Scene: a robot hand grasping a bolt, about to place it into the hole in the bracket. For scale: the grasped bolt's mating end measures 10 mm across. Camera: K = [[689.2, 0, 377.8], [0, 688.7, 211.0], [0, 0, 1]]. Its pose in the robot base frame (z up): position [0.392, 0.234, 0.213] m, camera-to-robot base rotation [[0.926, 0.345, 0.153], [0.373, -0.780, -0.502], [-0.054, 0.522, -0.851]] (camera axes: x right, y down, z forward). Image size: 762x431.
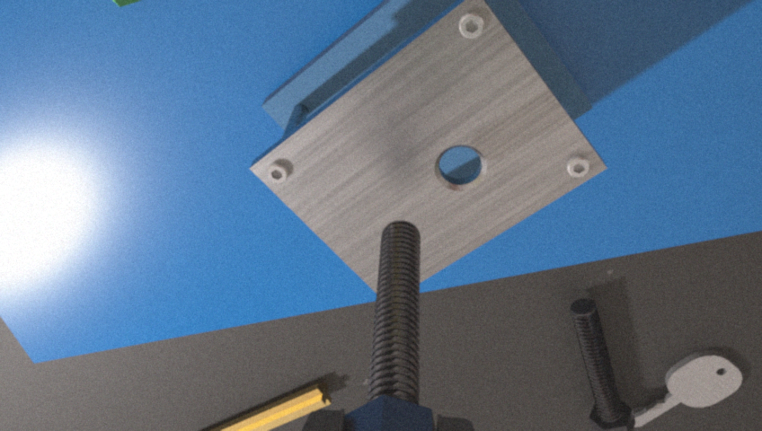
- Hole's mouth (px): (460,168)
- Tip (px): (400,235)
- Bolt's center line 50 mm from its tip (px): (393,388)
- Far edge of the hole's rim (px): (460,187)
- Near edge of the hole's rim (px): (460,149)
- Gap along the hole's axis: 19 mm
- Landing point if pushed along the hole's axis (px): (402,196)
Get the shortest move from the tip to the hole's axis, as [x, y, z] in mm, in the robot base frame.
[10.7, 14.1, 0.0]
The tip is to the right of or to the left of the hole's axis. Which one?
Left
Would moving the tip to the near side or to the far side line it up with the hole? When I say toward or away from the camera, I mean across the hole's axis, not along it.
Near side
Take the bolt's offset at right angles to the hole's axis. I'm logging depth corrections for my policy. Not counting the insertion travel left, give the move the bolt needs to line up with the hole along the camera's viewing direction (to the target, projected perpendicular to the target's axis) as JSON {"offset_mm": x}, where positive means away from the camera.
{"offset_mm": -8}
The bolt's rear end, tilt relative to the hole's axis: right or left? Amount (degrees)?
0°
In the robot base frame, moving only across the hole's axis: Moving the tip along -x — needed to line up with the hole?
No
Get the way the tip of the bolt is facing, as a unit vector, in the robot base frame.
[-0.01, 0.04, -1.00]
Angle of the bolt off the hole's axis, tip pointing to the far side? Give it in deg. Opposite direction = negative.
-2
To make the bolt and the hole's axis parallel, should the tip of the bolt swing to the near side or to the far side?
Far side
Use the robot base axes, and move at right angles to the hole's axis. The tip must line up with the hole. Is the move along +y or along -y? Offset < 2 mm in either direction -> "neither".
+y
